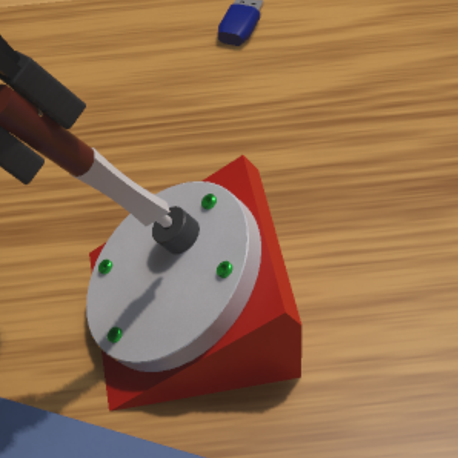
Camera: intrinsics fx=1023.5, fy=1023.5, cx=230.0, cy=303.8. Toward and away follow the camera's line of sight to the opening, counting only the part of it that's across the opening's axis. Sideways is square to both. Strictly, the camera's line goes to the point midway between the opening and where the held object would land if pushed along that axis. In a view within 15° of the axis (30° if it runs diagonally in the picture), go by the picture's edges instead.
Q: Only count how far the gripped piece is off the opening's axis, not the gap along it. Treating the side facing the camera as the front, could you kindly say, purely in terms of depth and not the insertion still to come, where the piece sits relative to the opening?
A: In front of it
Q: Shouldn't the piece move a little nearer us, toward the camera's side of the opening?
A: No
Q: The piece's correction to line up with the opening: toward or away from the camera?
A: Away
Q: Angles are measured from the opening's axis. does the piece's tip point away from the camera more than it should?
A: yes
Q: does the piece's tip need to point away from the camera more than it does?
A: no
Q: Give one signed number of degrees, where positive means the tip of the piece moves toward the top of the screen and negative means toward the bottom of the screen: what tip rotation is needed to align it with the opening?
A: -2
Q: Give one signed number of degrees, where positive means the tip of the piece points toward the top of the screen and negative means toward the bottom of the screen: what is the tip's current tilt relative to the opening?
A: 2
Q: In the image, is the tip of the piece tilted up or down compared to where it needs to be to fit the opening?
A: up
